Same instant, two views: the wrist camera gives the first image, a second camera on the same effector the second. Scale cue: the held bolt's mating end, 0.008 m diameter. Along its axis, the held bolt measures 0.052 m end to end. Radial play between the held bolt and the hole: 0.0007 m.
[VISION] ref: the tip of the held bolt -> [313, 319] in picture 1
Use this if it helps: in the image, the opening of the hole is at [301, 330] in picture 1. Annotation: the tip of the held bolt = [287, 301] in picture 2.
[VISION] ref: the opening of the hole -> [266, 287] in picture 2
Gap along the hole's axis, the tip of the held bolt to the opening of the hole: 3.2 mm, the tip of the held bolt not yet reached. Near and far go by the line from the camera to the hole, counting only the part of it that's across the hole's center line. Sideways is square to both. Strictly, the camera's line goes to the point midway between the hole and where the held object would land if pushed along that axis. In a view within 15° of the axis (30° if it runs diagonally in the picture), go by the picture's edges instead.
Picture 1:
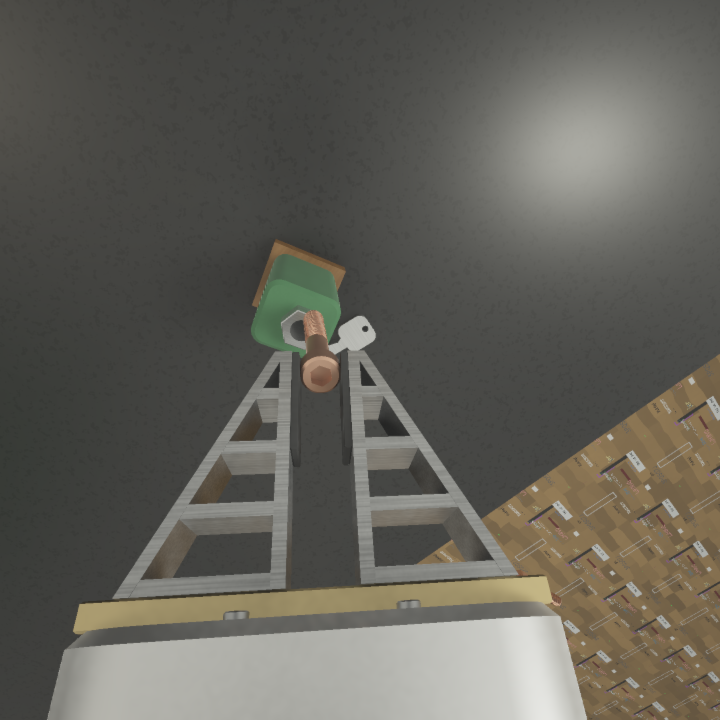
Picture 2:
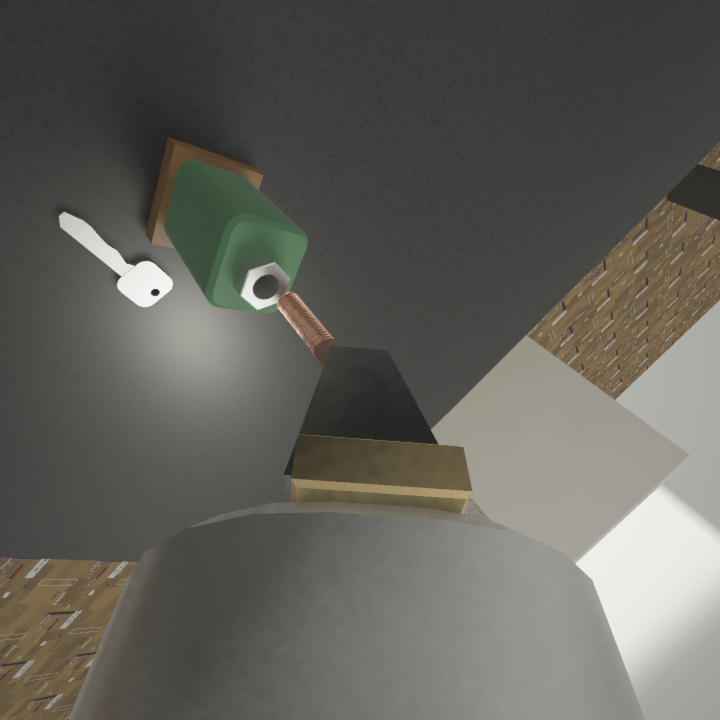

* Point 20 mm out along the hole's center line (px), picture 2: [292, 319]
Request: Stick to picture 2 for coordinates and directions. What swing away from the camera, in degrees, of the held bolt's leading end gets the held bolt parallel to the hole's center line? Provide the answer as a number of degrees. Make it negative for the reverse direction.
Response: +2
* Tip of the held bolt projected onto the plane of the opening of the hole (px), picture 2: [283, 296]
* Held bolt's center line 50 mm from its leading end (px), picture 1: [320, 373]
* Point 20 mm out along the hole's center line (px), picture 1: [300, 349]
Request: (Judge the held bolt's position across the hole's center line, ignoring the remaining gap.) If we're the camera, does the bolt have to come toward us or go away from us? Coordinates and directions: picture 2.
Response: toward us
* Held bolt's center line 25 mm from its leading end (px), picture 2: [322, 345]
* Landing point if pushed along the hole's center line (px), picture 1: [313, 316]
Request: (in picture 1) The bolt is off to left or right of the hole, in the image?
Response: Right
